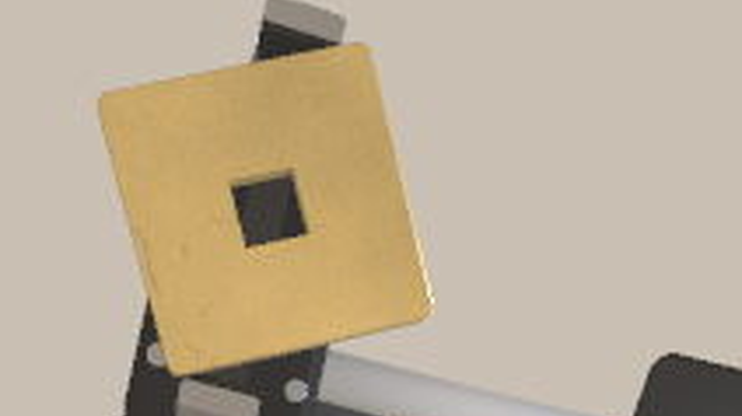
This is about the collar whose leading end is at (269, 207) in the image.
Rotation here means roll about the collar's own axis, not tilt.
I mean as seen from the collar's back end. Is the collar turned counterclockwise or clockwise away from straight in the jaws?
clockwise
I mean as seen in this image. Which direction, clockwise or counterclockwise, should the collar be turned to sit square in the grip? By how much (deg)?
28° clockwise
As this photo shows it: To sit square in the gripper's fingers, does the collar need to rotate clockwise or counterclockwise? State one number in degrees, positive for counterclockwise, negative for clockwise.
-28
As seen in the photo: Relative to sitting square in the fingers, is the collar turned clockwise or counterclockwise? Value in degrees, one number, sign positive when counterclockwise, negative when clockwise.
28
